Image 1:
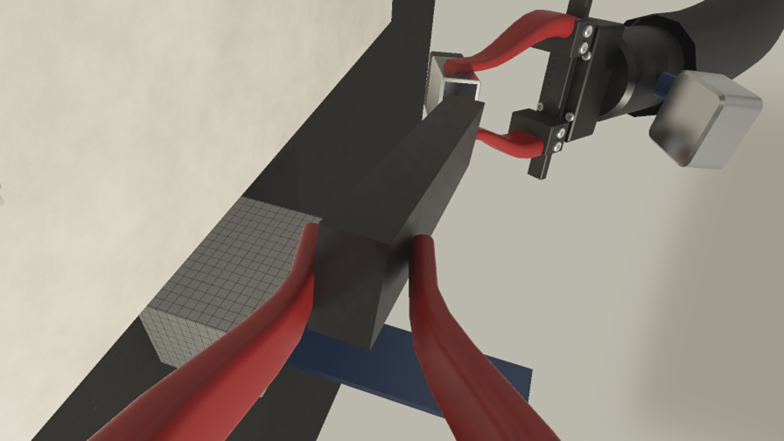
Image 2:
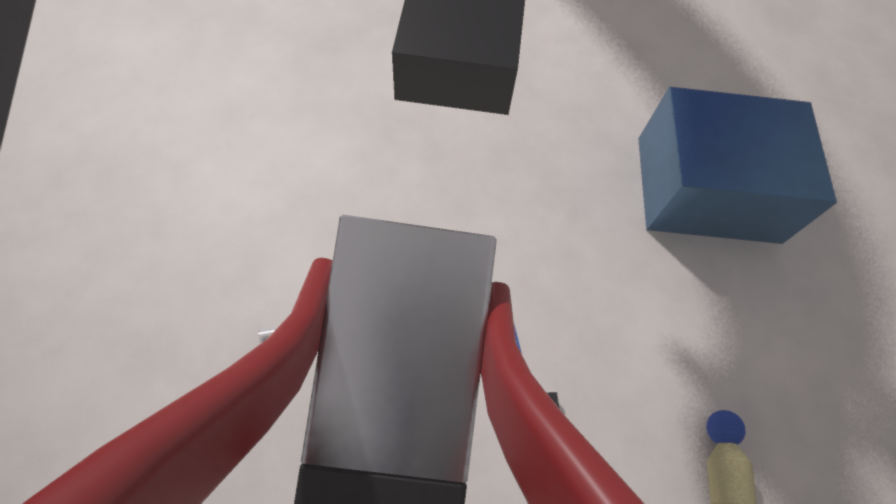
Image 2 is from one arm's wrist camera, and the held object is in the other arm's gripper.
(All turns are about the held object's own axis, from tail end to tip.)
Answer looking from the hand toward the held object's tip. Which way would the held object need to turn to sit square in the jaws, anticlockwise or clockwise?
Anticlockwise

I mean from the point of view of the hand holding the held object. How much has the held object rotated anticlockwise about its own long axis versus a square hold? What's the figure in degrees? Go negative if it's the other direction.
-3
